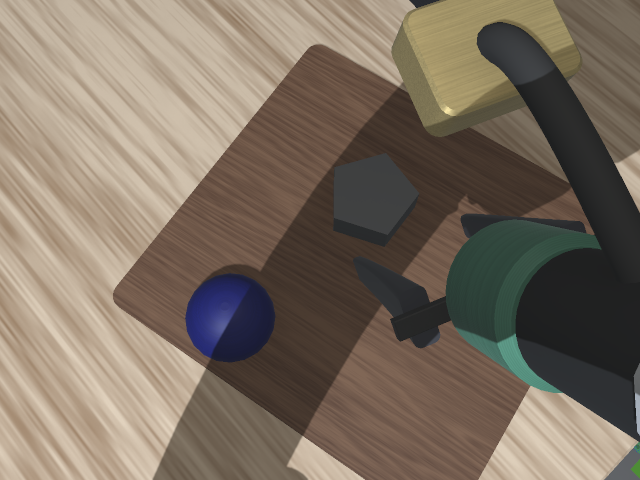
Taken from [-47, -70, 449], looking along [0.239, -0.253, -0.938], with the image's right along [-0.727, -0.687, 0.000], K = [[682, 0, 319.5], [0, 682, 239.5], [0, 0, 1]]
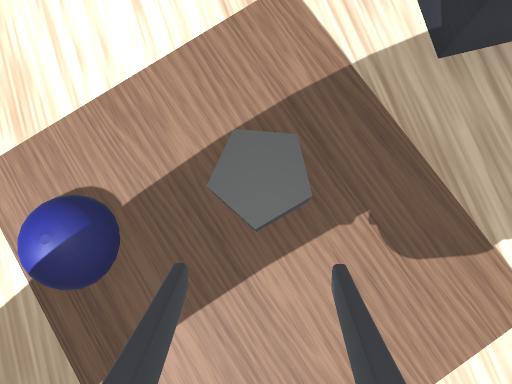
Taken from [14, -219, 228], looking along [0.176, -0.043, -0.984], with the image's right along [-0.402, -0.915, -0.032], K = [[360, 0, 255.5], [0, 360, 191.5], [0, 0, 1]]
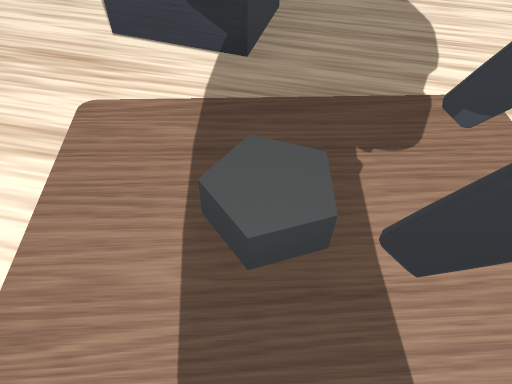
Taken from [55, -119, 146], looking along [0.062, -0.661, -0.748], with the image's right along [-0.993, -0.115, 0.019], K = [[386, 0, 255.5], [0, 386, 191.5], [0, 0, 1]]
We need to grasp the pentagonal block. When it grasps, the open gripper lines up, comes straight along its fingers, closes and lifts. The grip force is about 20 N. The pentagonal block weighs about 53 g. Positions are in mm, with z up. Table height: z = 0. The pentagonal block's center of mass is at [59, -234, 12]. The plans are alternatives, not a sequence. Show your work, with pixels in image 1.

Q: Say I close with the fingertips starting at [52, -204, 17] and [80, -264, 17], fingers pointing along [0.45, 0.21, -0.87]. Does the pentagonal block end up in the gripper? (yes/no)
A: Open fingertips: [348, 232] and [376, 150]
Their height above the table: 17 mm
Way in: clear.
The fingers overlap it by 12 mm from their tips.
Width at the pads: 57 mm
Once gripped, the pads press on it head-on.
Weight: about 53 g
Center of mass: [371, 199]
The pads can hold that.
Answer: yes

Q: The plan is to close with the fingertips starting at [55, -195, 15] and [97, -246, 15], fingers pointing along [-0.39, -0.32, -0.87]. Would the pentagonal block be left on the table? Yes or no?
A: Open fingertips: [336, 240] and [342, 153]
Their height above the table: 15 mm
Way in: clear.
The fingers overlap it by 10 mm from their tips.
Width at the pads: 42 mm
Once gripped, the pads press on it about 20° from head-on.
Weight: about 53 g
Center of mass: [371, 199]
The pads can hold that.
Answer: No

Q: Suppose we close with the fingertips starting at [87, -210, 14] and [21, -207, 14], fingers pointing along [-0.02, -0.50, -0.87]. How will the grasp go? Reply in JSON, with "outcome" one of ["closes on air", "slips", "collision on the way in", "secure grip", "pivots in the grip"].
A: Open fingertips: [317, 196] and [386, 261]
Their height above the table: 14 mm
Way in: clear.
The fingers overlap it by 12 mm from their tips.
They meet a corner or a slope.
That's too steep for friction to hold.
Answer: {"outcome": "slips"}

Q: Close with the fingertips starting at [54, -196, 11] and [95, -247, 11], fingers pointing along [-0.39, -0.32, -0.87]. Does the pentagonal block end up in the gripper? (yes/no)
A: Open fingertips: [339, 242] and [344, 156]
Their height above the table: 11 mm
Way in: clear.
The fingers overlap it by 15 mm from their tips.
Width at the pads: 44 mm
Once gripped, the pads press on it about 20° from head-on.
Weight: about 53 g
Center of mass: [371, 199]
The pads can hold that.
Answer: yes

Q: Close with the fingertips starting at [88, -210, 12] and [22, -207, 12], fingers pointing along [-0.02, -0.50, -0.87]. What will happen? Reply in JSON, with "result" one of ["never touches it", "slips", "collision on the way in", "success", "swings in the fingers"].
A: Open fingertips: [316, 196] and [384, 260]
Their height above the table: 12 mm
Way in: clear.
The fingers overlap it by 13 mm from their tips.
They meet a corner or a slope.
That's too steep for friction to hold.
Answer: {"result": "slips"}
